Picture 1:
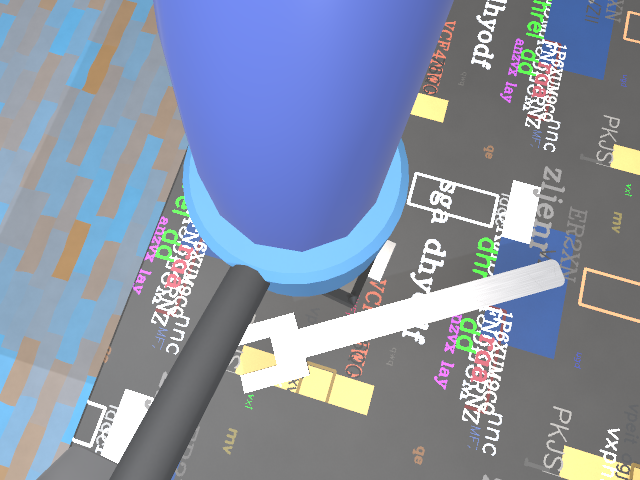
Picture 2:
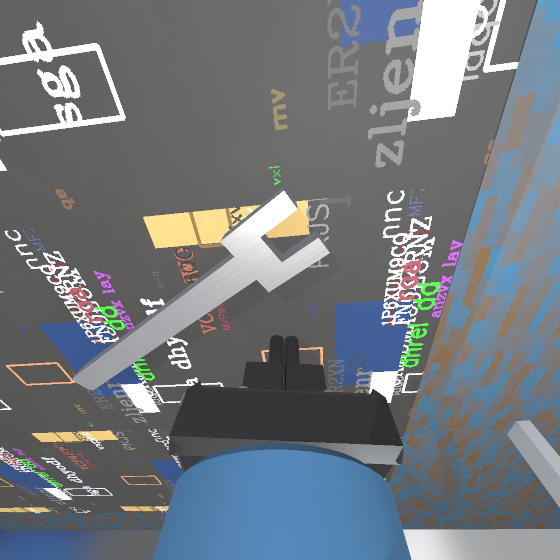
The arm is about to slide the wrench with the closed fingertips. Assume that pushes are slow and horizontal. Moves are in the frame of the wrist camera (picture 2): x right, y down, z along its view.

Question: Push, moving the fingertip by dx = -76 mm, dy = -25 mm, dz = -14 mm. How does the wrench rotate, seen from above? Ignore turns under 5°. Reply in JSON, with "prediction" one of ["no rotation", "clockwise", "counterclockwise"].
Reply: {"prediction": "no rotation"}

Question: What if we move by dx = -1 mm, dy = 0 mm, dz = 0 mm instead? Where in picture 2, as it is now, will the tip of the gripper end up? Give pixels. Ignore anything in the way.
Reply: (283, 341)
